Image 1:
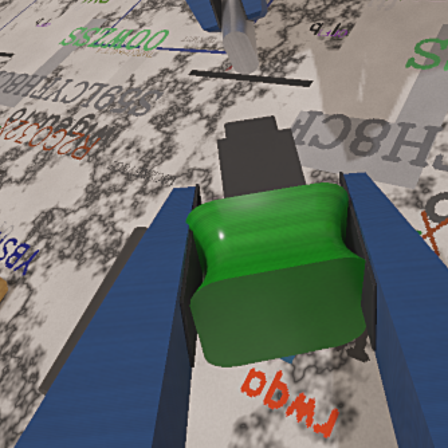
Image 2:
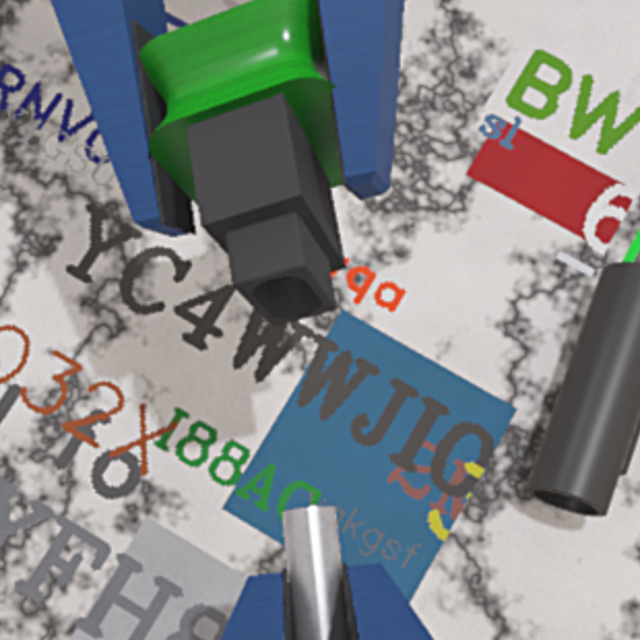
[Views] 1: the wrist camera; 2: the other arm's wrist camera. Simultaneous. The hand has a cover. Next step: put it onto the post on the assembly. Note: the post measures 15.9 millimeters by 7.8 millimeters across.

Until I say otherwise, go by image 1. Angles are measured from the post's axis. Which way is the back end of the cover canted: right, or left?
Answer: It's canted right.
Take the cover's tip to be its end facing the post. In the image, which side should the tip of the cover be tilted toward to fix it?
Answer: Right
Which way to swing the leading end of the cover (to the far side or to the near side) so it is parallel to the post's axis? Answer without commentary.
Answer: far side
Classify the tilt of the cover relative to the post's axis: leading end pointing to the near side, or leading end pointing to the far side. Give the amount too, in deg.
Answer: 3° to the near side
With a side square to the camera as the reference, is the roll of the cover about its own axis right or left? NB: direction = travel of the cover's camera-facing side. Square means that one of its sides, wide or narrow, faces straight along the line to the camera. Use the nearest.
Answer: right
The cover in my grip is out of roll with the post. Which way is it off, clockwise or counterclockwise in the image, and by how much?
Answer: Clockwise, by 15°.
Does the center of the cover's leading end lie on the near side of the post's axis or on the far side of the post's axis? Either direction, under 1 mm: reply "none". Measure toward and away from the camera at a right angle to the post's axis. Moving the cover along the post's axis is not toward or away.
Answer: far side
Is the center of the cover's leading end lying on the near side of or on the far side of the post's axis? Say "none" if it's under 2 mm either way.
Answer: far side
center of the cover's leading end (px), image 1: (252, 147)
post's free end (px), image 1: (241, 53)
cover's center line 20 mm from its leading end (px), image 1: (265, 214)
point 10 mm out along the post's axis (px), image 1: (242, 74)
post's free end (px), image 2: (309, 513)
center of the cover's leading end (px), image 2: (287, 298)
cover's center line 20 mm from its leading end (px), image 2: (269, 191)
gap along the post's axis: 35.5 mm
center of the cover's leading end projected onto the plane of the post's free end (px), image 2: (309, 515)
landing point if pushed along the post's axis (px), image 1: (245, 63)
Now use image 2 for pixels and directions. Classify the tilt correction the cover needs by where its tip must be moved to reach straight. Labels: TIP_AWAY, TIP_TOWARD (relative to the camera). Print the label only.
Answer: TIP_AWAY
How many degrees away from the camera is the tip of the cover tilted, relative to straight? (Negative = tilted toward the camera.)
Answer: -4°
